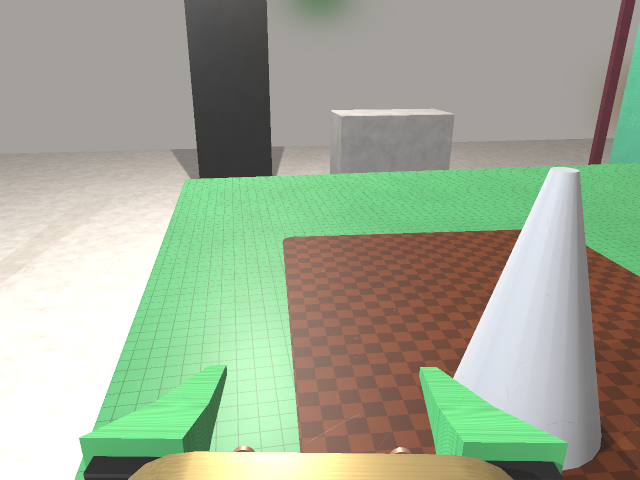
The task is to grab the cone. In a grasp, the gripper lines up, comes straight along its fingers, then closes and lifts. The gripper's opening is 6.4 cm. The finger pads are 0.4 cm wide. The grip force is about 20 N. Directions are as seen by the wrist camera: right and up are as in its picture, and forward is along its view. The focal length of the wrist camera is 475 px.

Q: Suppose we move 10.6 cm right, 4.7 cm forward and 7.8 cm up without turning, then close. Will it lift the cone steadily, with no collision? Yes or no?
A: No

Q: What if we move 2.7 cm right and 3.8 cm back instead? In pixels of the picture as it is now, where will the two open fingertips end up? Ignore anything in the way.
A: (304, 409) and (558, 412)

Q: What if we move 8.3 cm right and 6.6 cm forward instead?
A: (431, 331) and (567, 332)
